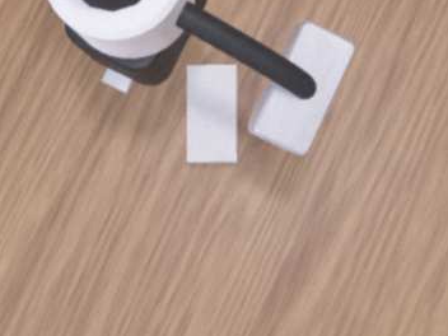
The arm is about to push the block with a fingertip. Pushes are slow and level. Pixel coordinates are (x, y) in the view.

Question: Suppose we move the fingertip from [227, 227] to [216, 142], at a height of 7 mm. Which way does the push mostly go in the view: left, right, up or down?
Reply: up

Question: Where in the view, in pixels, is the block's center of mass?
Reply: [212, 114]

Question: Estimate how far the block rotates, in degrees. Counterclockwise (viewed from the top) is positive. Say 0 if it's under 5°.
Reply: 0
